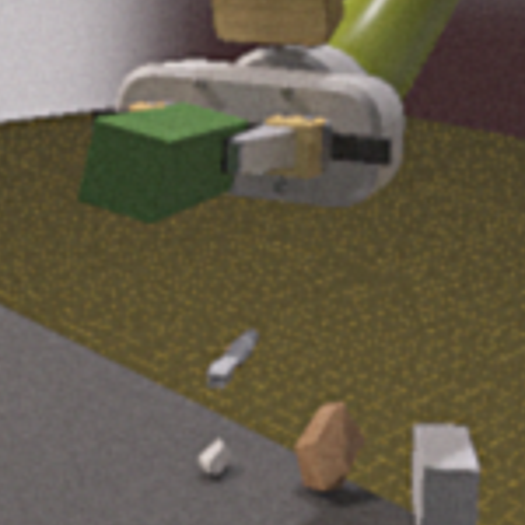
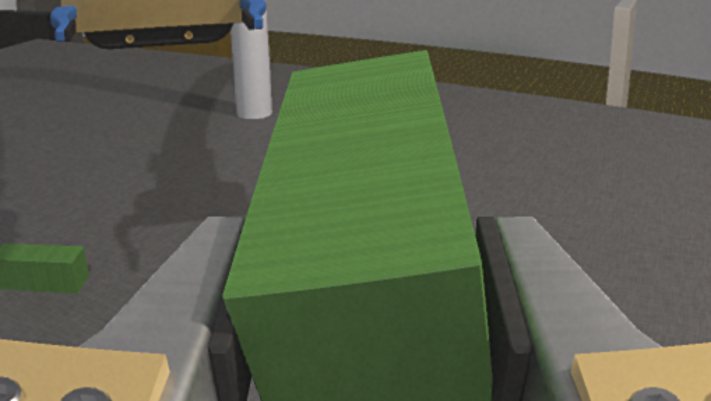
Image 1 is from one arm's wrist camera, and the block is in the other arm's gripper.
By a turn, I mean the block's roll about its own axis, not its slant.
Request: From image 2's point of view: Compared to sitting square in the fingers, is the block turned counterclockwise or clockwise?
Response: Counterclockwise

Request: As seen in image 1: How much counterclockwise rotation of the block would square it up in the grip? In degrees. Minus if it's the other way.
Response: 9.6
